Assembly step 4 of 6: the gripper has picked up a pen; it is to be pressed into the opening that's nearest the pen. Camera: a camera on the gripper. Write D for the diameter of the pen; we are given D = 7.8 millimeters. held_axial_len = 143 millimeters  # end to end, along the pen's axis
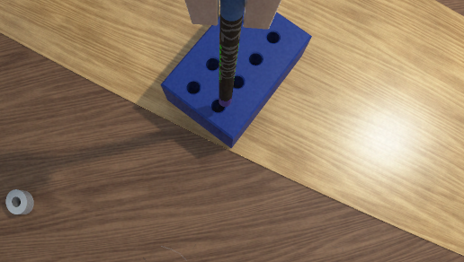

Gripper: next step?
Shift the pen 4 mm to the left and 1 mm toward the top of the picture. Then push it straight in.
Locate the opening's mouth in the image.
(218, 105)
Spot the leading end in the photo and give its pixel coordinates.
(225, 101)
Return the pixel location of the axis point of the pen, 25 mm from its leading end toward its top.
(225, 89)
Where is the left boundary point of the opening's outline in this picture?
(211, 105)
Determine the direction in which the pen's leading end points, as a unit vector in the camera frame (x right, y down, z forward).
[-0.05, 0.25, 0.97]
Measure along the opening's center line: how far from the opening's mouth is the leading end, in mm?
Unclear when looking along the axis: probably 6 to 33 mm. A side view would settle it.
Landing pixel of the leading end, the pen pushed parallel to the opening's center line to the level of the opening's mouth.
(224, 107)
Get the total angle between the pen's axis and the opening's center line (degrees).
1
